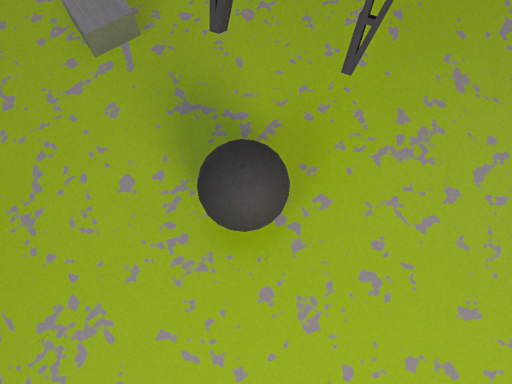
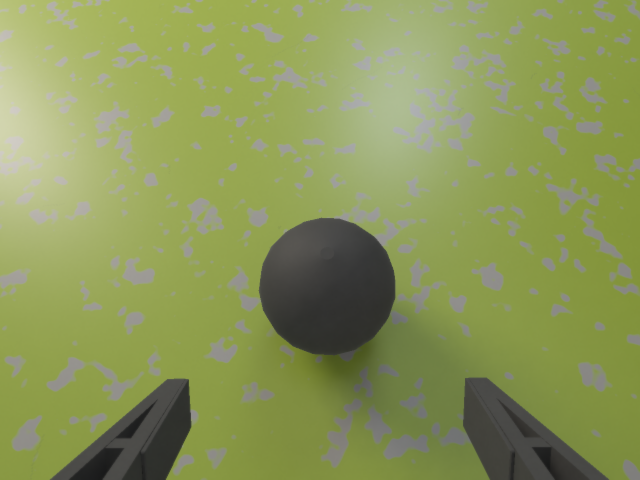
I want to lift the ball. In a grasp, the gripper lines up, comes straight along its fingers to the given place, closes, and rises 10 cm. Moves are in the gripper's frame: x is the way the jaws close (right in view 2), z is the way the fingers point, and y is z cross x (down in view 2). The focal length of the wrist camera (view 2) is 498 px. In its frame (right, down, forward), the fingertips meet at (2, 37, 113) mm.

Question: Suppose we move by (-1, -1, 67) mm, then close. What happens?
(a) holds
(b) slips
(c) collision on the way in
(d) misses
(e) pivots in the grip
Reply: a

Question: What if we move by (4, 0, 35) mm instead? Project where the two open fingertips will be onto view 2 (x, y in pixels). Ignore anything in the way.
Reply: (235, 344) and (445, 343)

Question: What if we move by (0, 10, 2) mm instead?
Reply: (195, 438) and (459, 437)

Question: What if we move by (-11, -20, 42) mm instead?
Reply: (185, 275) and (390, 273)

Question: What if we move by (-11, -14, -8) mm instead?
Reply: (125, 359) and (425, 358)

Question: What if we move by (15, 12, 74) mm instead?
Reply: (283, 334) and (448, 333)

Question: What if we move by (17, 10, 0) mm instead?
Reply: (266, 441) and (537, 440)
